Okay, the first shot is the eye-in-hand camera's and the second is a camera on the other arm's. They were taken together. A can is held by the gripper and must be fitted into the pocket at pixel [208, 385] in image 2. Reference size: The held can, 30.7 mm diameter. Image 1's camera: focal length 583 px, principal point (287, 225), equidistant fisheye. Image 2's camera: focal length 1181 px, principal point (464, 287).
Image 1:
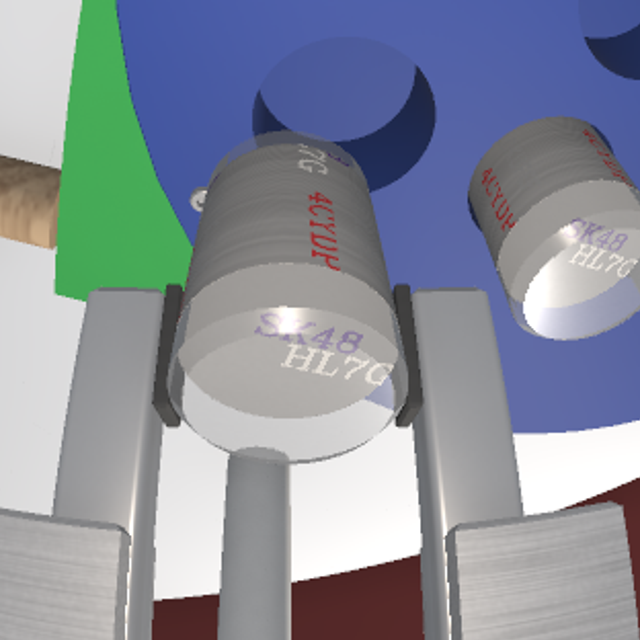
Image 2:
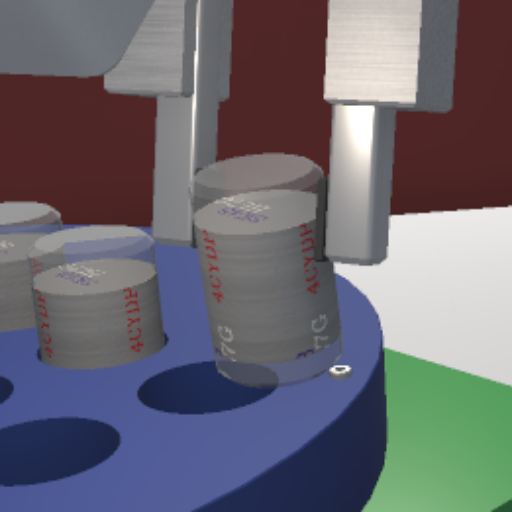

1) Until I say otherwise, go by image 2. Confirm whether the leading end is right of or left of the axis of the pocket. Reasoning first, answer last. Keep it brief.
Leading end at (280, 362), pocket at (208, 385)
Gap along the axis ≈ 1.5 mm
Pushed straight in, it lands at (281, 367)
Its miss has a component of 73.5 px right
Scale that way ≈ 4.25 px/mm
Offset = 73.5 / 4.25 = 17.3 mm
=> Right

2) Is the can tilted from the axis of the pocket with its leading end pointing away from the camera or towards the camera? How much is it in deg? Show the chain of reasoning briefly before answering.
If it were straight, the can would be seen about 69° from end-on
It's seen about 64° from end-on
Its rear end leans 69 - 64 = 5° towards the camera, so its leading end points away from the camera
=> 5 degrees away

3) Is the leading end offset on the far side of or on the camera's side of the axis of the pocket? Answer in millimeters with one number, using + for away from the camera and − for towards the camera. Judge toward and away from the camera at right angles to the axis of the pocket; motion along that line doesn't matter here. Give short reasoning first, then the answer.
Image 2: leading end at (280, 362), pocket at (208, 385)
Image 1: leading end at (287, 199), pocket at (344, 122)
Let g be the gap along the axis, d the offset away from image 2's camera, and s the offset to the right in image 2
s ≈ 17.3 mm
In image 2 it looks 3.9 mm out along the axis: 0.93 g + 0.37 d - 0.01 s = 3.9
In image 1 it looks 12.6 mm out along the axis: 0.51 g + 0.79 d + 0.35 s = 12.6
Solving: g = 1.5 mm, d = 7.3 mm
=> 7.3

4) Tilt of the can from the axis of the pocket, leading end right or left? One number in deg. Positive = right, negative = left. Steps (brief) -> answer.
Leading end at (280, 362)
30 mm back along its center line: (265, 247)
If it were straight, that would be at (272, 243)
The difference has a component of 7.4 px left
At about 4.32 px/mm, that's 7.4 / 4.32 = 1.7 mm
Its rear end leans asin(1.7 / 30) = 3° that way, so its leading end points right
=> 3
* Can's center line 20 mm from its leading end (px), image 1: (287, 265)
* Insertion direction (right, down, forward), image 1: [0.00, -0.64, 0.77]
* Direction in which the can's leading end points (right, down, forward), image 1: [0.00, -0.56, 0.83]
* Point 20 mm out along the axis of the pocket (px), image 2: (201, 305)
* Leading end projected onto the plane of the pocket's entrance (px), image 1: (287, 194)
